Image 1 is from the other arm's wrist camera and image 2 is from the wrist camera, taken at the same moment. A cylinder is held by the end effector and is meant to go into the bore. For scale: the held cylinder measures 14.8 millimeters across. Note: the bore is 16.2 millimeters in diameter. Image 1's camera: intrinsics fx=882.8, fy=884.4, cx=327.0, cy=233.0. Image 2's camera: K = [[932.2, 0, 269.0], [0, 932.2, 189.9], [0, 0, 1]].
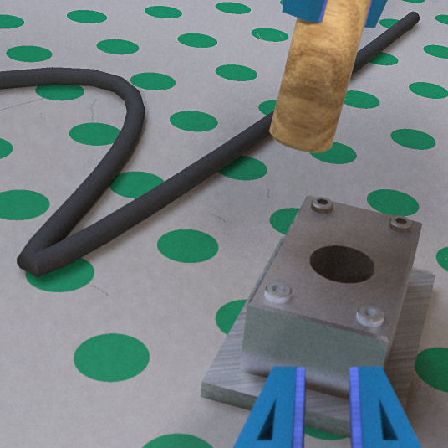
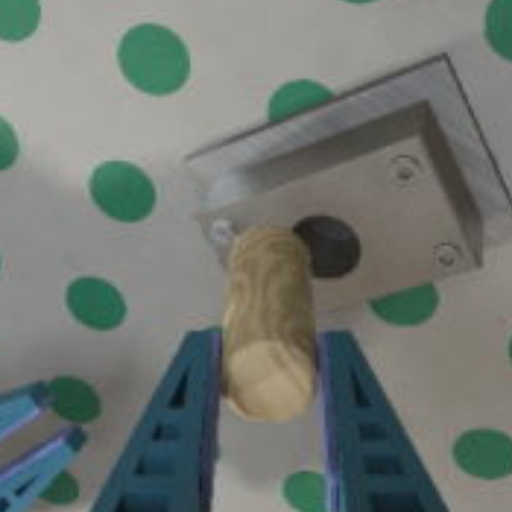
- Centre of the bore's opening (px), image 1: (342, 263)
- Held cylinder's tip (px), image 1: (299, 143)
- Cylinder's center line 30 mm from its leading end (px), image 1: (332, 14)
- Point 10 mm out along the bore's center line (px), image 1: (348, 229)
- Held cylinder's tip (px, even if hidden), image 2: (269, 258)
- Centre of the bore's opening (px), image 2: (323, 247)
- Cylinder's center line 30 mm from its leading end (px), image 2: (269, 355)
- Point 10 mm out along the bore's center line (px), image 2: (315, 272)
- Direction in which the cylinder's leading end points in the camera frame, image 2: [0.00, -0.44, 0.90]
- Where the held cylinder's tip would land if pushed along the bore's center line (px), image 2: (299, 187)
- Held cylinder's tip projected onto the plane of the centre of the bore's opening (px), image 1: (285, 245)
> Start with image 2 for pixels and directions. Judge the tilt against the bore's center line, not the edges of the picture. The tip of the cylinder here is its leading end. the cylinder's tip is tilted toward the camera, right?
no
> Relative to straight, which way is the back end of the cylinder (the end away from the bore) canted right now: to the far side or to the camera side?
Camera side
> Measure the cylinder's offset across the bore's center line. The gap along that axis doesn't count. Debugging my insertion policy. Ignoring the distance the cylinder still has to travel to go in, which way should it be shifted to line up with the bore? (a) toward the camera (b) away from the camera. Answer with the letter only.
b
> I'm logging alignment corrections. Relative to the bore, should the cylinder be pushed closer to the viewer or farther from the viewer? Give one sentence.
It should be pushed farther from the viewer.
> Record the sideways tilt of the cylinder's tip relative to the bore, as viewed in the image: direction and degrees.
Left, 11.7°
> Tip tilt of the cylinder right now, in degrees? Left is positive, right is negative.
+11.7°
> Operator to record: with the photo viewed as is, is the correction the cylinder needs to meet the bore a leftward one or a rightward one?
Rightward
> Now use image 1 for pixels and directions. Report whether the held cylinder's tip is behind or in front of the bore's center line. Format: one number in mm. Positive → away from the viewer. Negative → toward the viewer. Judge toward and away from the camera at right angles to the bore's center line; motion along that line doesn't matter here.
4.0
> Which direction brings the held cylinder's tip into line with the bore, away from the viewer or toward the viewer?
Toward
